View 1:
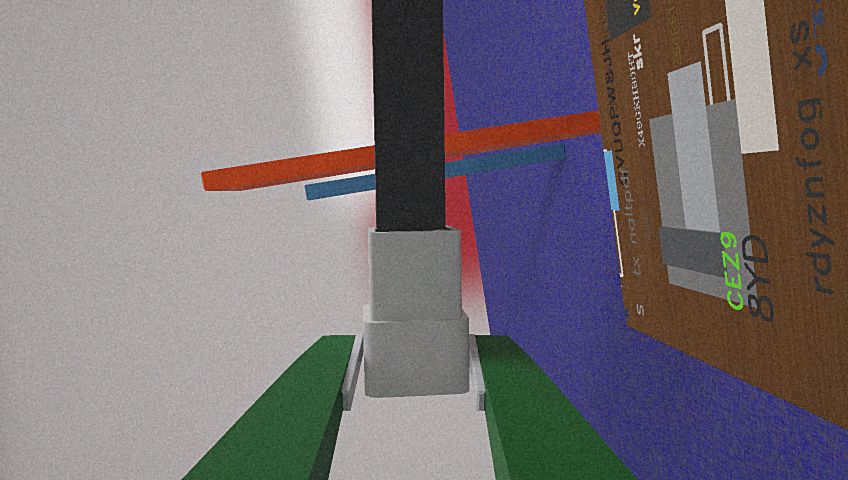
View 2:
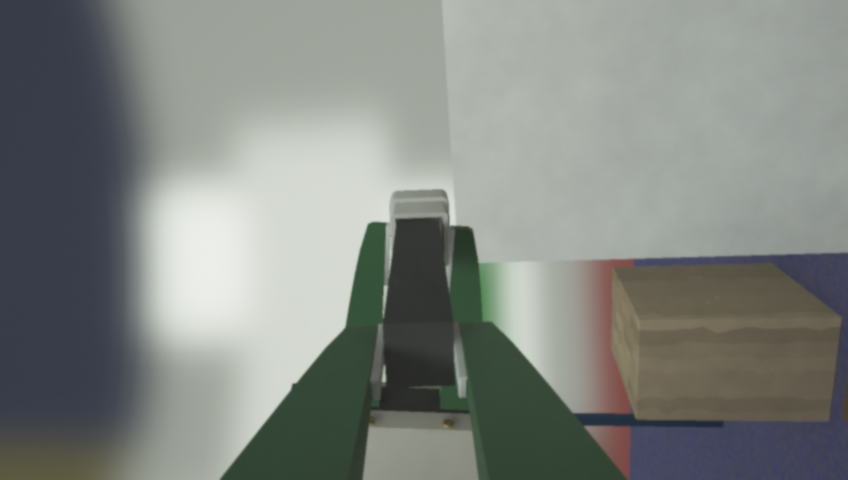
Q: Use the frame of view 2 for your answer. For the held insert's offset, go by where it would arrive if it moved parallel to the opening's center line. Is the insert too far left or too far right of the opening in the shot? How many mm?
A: Left, 0.6 mm
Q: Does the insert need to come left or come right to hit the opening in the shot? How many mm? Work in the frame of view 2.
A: Right, 0.6 mm
